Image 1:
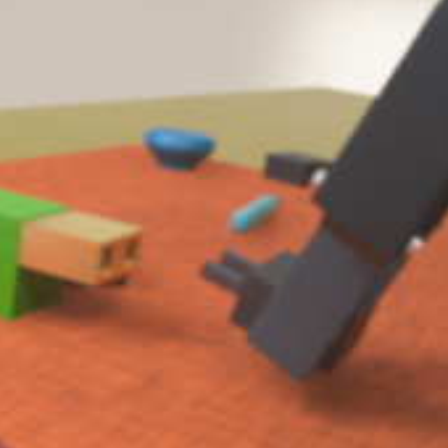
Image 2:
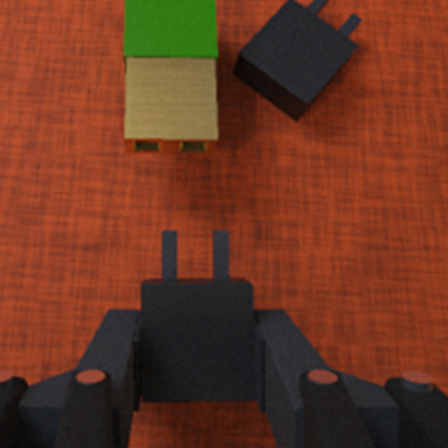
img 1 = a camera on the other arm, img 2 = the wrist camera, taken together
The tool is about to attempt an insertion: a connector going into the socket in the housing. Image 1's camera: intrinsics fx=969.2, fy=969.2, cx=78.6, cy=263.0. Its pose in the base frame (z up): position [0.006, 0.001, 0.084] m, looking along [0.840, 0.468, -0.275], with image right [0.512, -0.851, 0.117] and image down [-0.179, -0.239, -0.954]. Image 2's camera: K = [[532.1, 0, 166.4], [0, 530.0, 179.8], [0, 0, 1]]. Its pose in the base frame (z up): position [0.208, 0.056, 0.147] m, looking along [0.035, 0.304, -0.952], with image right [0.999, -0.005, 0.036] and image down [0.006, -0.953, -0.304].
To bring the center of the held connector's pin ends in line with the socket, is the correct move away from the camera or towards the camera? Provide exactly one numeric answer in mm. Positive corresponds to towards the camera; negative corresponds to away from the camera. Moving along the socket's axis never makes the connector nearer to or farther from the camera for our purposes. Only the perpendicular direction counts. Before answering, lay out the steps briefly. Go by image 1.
Image 1: tip at (213, 262), socket at (120, 256)
Image 2: tip at (194, 230), socket at (170, 146)
Let g be the gap along the axis, d the offset away from image 1's camera, and s the offset downward in image 1
s ≈ -4.5 mm
In image 1 it looks 22.0 mm out along the axis: 0.9 g + 0.43 d = 22.0
In image 2 it looks 5.6 mm across the axis (right is positive): 0.95 d - 0.32 s = 5.6
Solving: g = 22.4 mm, d = 4.4 mm
Answer: 4.4

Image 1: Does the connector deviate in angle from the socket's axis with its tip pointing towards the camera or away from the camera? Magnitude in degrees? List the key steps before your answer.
If it were straight, the connector would be seen about 70° from end-on
It's seen about 74° from end-on
Its back end leans 74 - 70 = 4° away from the camera, so its tip points towards the camera
Answer: Towards, 4 degrees

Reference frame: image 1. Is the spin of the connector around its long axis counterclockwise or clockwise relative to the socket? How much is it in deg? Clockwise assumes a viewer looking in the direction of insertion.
Counterclockwise, 3 degrees
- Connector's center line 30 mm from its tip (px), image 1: (327, 318)
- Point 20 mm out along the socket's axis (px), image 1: (193, 276)
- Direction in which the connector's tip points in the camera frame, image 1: [-0.81, -0.43, 0.39]
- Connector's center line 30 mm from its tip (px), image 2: (196, 360)
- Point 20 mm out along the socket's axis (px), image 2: (171, 223)
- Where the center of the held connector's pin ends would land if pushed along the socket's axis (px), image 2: (192, 142)
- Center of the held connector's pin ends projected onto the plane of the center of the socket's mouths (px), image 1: (132, 241)

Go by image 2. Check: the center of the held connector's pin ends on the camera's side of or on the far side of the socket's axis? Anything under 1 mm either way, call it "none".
Camera's side

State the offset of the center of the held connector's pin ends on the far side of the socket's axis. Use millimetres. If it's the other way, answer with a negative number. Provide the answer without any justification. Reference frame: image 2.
-2.7
